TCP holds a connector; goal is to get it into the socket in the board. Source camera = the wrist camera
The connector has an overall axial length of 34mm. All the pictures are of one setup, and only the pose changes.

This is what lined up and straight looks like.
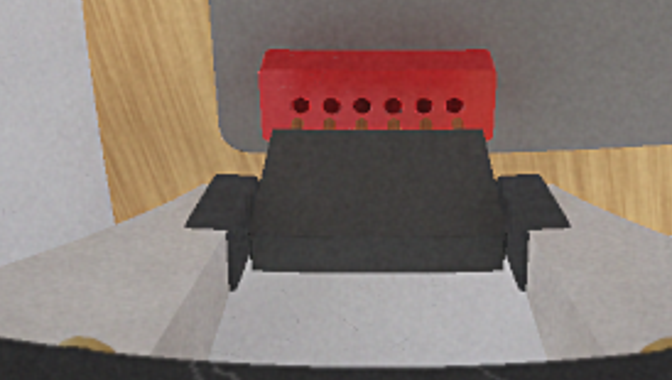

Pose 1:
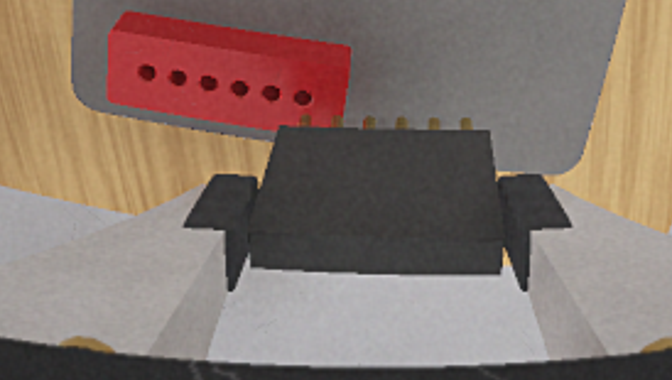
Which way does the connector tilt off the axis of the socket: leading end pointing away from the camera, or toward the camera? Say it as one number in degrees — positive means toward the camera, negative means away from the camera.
0
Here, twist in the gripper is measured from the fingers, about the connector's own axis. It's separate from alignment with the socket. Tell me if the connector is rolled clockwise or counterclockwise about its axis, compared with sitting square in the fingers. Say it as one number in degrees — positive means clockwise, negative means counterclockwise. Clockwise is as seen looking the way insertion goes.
0
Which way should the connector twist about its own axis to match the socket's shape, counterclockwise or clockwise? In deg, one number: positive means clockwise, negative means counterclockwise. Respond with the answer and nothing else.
9
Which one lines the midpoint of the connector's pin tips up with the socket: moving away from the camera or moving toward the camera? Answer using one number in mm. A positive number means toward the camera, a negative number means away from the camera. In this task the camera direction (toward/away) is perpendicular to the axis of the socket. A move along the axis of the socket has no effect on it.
0.4
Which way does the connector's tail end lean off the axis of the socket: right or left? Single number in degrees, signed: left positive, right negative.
2
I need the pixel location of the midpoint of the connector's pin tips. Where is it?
[385, 121]
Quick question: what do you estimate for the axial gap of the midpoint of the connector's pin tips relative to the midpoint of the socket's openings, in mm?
1.3 mm
